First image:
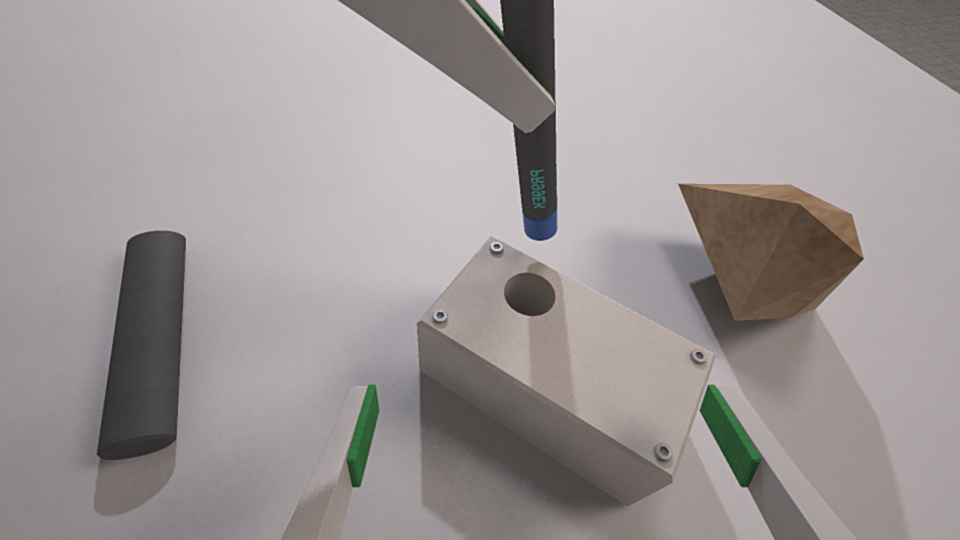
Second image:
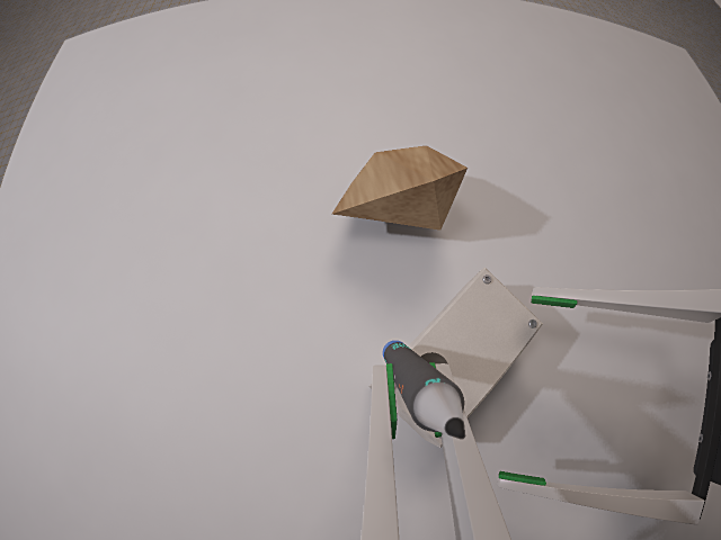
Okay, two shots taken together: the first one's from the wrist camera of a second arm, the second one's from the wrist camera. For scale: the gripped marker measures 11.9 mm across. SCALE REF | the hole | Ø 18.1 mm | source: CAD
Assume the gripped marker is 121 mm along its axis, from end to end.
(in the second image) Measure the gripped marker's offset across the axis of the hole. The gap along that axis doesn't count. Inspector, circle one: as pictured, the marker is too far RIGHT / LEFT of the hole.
Left
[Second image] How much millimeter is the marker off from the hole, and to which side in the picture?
19.7 mm to the left
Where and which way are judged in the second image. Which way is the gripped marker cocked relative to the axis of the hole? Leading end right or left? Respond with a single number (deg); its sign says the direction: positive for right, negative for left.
3
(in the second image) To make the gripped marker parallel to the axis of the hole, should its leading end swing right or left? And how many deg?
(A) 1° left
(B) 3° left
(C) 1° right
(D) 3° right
B
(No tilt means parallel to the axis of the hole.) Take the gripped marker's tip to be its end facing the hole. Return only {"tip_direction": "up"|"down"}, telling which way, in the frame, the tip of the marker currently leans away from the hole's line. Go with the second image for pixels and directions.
{"tip_direction": "up"}
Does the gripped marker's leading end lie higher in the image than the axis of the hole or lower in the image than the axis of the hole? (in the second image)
Higher
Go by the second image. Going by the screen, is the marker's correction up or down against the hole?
The correction is down on the screen.
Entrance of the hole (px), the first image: [529, 293]
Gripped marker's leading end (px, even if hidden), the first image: [540, 229]
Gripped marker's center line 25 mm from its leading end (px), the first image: [537, 177]
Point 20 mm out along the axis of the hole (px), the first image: [540, 258]
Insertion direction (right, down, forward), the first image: [-0.08, 0.59, 0.80]
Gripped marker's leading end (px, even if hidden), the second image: [394, 352]
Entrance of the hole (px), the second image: [431, 370]
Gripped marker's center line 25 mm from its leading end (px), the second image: [400, 359]
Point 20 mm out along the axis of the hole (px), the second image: [441, 367]
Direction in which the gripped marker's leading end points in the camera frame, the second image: [0.00, 0.10, 0.99]
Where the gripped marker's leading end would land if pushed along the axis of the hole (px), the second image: [392, 354]
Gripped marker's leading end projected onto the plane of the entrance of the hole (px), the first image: [536, 247]
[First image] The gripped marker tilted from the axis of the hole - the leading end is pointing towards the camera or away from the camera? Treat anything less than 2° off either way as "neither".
Away
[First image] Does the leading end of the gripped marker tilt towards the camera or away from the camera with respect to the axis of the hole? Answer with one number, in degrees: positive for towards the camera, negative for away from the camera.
-4
